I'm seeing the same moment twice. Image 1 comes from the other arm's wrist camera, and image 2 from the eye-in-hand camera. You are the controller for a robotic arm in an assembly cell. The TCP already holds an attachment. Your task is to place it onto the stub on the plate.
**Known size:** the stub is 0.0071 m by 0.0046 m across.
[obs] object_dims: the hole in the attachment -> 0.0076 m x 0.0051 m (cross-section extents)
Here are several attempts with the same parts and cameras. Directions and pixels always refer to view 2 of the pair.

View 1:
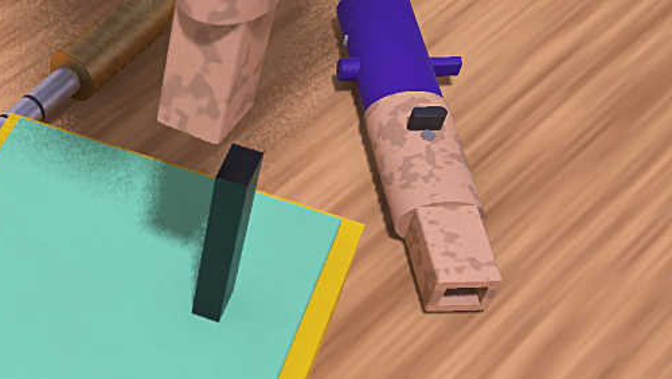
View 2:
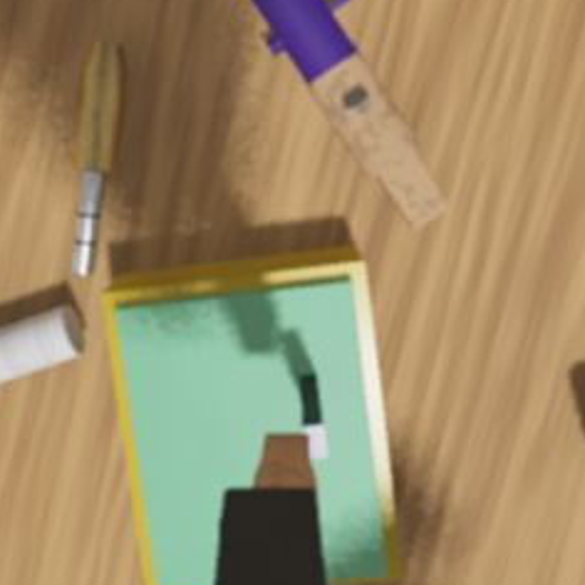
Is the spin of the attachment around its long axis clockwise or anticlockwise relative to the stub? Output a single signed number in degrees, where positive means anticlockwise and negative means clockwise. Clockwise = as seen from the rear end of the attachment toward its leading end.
-7
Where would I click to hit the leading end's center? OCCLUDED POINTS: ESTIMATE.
(286, 461)
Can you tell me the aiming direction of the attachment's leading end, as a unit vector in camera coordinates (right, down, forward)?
[0.04, 0.05, 1.00]

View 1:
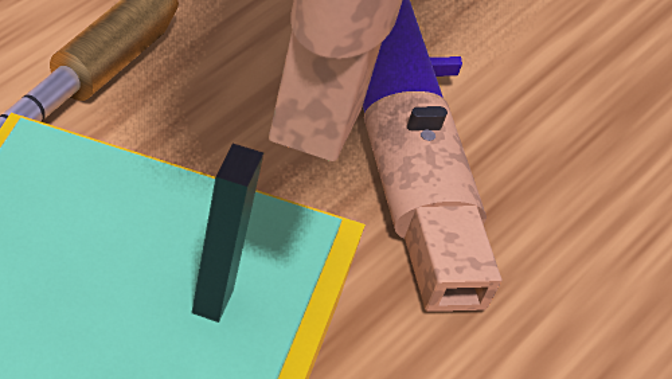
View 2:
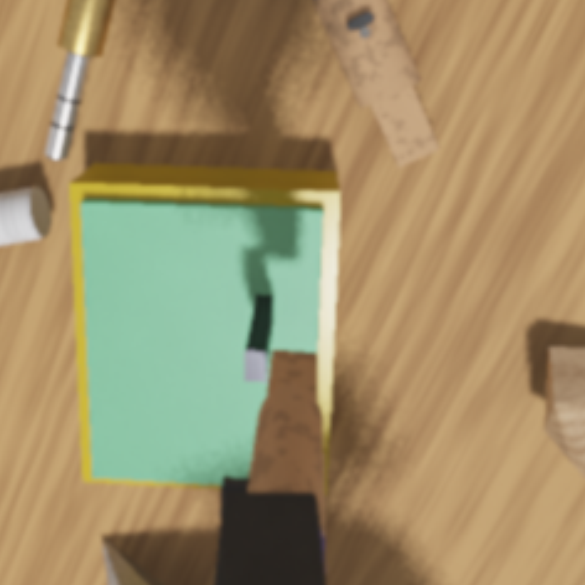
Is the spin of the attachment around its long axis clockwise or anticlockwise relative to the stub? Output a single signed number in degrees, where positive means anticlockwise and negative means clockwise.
-2
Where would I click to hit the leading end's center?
(293, 376)
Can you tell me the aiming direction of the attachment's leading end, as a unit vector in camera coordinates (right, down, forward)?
[0.06, -0.25, 0.97]

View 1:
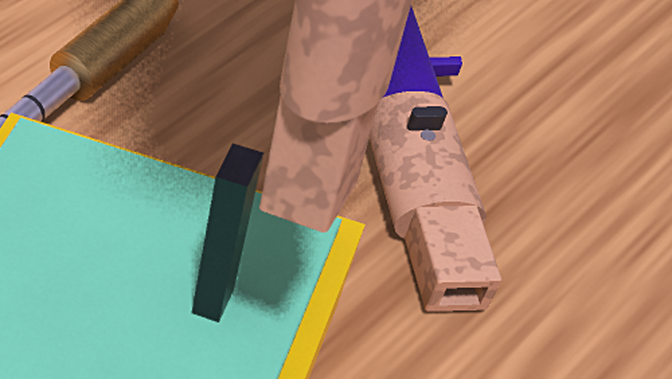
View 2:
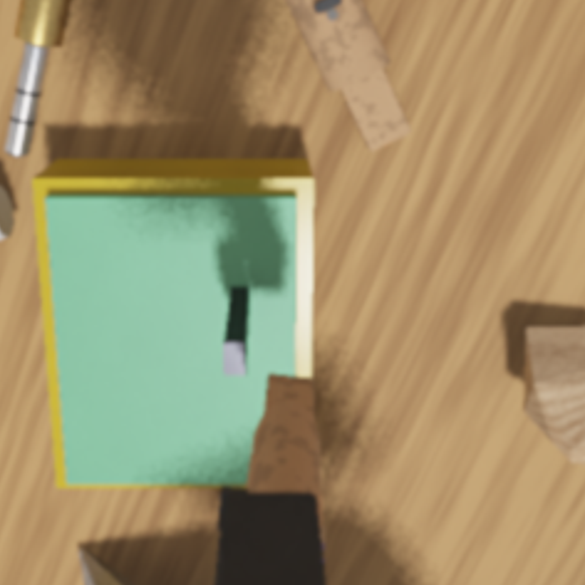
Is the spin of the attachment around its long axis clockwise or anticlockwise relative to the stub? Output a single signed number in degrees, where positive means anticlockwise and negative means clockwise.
-5
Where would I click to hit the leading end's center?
(287, 402)
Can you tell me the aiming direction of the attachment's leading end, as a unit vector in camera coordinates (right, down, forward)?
[0.04, -0.15, 0.99]

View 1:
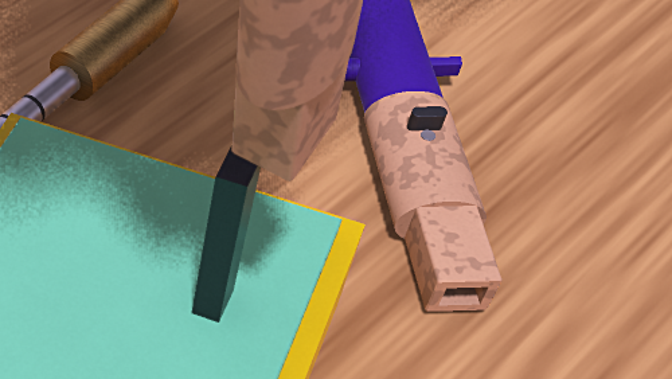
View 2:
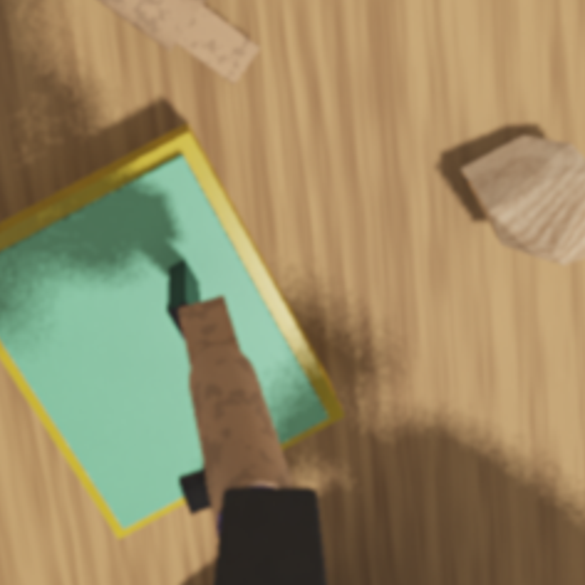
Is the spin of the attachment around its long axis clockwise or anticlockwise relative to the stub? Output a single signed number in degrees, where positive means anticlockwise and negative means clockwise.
-12
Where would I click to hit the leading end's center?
(208, 324)
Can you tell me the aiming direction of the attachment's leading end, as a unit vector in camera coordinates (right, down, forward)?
[-0.22, -0.41, 0.89]
